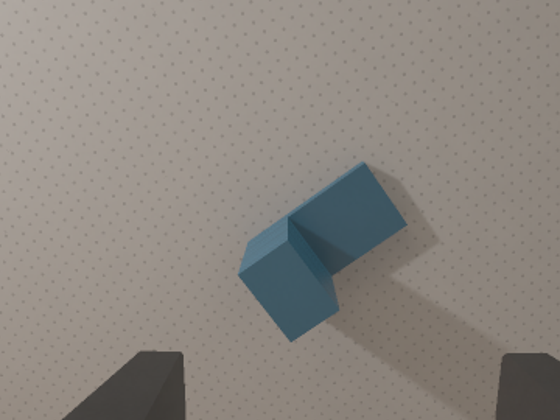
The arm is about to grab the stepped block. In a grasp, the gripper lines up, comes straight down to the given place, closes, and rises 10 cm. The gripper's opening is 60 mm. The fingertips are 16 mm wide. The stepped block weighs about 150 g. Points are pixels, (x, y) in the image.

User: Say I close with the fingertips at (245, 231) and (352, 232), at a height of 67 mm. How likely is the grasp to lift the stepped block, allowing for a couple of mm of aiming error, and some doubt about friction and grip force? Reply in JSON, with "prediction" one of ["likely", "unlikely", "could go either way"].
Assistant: {"prediction": "unlikely"}
